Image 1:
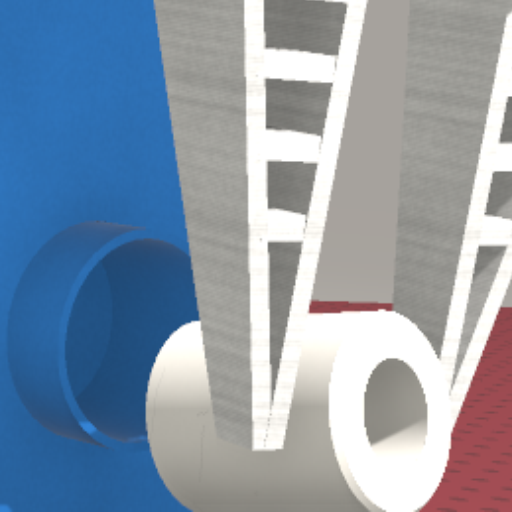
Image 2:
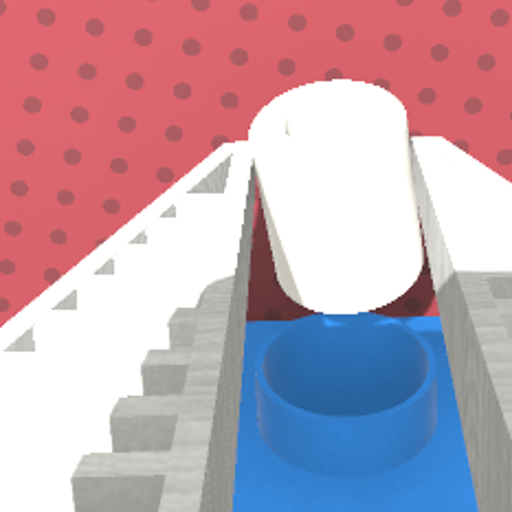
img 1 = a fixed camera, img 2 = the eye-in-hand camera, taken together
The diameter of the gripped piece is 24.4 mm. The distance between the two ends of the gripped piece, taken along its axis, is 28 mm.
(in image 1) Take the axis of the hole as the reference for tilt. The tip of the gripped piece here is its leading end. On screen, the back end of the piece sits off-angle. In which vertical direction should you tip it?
Down
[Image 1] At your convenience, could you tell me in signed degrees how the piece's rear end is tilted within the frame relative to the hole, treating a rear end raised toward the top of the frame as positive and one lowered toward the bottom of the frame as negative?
+11°
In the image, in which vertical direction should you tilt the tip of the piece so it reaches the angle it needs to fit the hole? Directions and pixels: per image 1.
Up
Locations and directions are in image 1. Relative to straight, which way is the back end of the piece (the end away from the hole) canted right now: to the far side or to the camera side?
Far side
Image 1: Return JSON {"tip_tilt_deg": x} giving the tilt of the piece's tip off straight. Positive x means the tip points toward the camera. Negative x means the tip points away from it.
{"tip_tilt_deg": 5}
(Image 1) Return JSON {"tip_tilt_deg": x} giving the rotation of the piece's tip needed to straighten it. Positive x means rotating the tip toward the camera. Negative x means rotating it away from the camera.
{"tip_tilt_deg": -5}
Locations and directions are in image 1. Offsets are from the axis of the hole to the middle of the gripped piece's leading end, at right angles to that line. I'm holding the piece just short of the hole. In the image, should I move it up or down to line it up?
up
